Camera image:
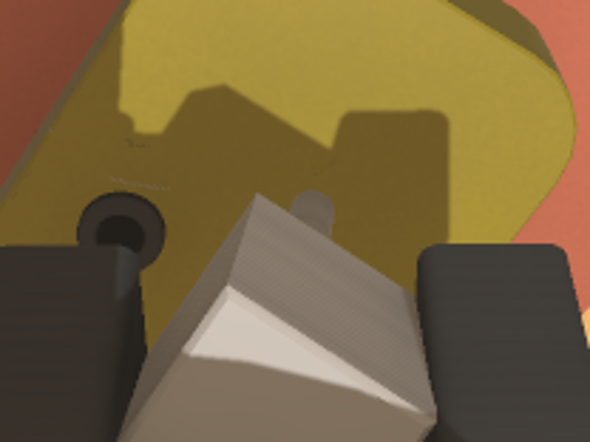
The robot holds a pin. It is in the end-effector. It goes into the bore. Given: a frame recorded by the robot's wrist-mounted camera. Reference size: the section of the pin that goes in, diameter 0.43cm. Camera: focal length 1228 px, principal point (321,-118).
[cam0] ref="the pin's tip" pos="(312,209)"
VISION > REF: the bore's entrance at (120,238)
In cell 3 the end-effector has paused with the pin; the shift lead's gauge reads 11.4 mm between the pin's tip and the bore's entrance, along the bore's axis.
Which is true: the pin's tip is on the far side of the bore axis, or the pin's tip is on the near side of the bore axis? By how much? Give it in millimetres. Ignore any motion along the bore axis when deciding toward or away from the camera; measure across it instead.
Near side, 13.1 mm

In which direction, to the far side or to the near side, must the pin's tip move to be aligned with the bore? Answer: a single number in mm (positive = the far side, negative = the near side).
13.1

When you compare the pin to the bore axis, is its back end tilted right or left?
Left

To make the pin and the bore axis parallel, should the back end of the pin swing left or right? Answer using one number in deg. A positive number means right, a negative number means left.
5.9

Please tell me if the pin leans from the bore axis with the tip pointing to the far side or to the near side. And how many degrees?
Far side, 8.3°

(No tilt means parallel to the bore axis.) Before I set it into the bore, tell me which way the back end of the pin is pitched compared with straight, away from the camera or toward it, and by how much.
Toward the camera by 8.3°
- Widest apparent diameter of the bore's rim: 49 px
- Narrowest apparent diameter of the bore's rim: 43 px
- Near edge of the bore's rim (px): (122,216)
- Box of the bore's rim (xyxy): [95, 216, 144, 259]
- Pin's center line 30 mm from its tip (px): (280,366)
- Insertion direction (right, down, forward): [-0.01, -0.27, 0.96]
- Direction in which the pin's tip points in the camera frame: [0.07, -0.12, 0.99]
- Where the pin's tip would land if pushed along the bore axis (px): (312,152)
